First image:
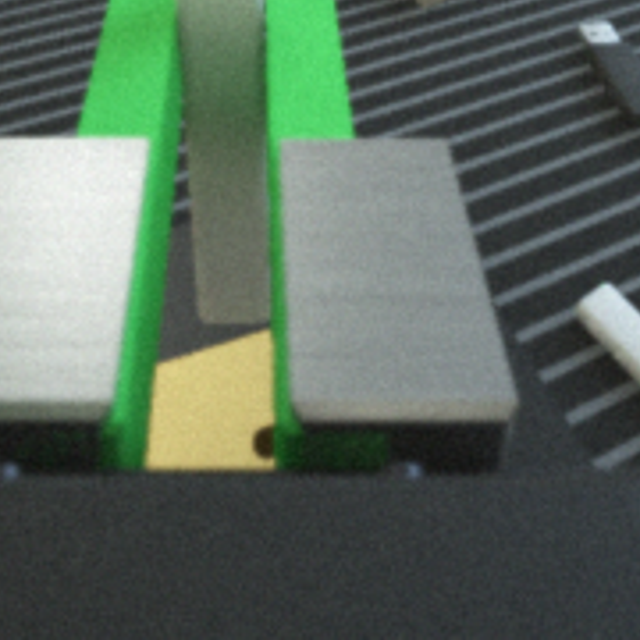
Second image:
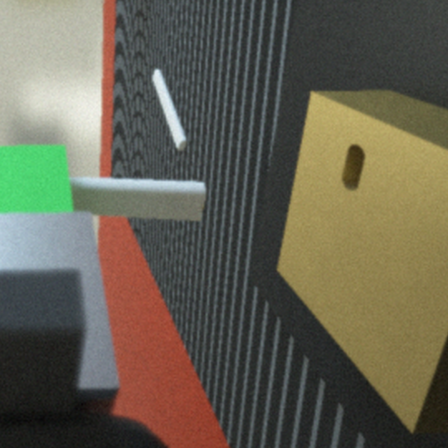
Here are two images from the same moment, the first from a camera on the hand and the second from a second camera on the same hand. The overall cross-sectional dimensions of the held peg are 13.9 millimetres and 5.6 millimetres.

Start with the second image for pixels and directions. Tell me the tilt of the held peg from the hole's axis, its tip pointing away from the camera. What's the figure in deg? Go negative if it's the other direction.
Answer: -6
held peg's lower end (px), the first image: [236, 310]
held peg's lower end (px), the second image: [200, 201]
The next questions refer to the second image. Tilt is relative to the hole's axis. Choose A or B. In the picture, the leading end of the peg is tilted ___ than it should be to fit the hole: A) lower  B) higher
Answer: A
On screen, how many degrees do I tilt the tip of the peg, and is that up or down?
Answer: 3°, up
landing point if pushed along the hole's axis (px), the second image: [346, 199]
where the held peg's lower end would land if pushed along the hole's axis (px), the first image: [238, 455]
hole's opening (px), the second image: [353, 167]
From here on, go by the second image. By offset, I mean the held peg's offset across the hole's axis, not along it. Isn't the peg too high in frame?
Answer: No
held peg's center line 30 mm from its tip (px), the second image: [98, 197]
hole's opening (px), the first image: [285, 436]
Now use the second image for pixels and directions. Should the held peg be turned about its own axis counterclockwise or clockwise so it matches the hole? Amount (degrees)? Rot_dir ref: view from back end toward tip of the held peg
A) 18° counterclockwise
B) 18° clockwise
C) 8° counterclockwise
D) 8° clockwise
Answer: A
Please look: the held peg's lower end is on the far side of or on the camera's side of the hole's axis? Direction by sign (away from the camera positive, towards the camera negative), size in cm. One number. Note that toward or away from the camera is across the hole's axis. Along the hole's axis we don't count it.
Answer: 0.50
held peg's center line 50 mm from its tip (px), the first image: [223, 73]
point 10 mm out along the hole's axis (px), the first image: [286, 405]
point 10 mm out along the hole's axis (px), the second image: [318, 168]
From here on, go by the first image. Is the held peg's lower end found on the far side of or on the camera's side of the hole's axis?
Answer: camera's side
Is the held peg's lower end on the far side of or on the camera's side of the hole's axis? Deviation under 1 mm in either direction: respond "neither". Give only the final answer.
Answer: camera's side
